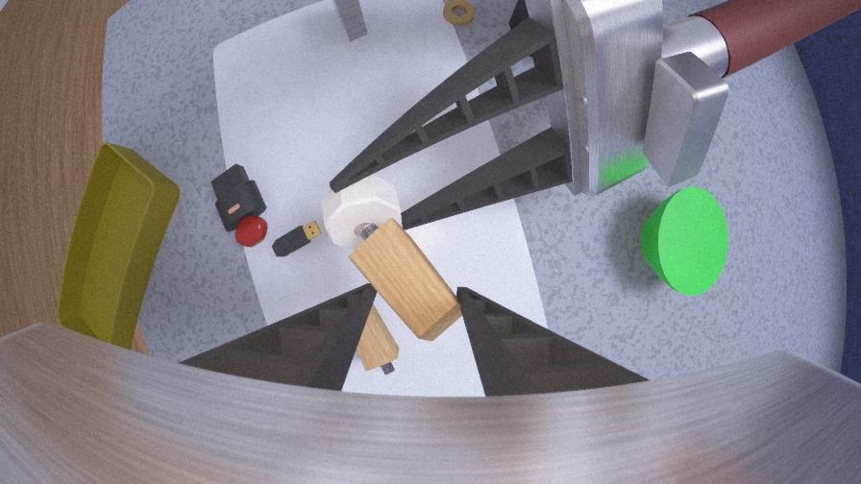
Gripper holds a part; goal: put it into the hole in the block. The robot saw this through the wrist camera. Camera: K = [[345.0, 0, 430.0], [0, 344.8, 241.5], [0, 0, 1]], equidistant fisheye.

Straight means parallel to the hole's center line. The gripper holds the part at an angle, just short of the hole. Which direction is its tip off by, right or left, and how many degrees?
Left, 21.7 degrees

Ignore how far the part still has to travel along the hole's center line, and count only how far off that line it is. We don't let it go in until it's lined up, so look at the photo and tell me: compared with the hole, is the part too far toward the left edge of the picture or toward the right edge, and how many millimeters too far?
Toward the right edge, 2 mm

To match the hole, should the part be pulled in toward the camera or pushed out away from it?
Pushed out

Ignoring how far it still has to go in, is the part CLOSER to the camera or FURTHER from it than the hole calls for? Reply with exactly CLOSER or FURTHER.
CLOSER
